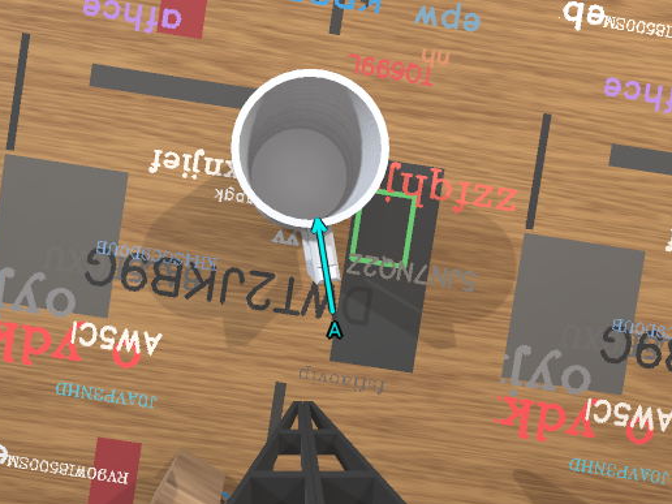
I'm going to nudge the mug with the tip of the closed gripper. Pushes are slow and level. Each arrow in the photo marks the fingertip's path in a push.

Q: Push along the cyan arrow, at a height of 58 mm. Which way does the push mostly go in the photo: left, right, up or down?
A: up

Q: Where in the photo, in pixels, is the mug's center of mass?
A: [304, 178]

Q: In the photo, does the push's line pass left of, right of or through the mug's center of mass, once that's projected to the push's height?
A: Through it

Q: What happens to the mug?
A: It slides along with almost no turn.
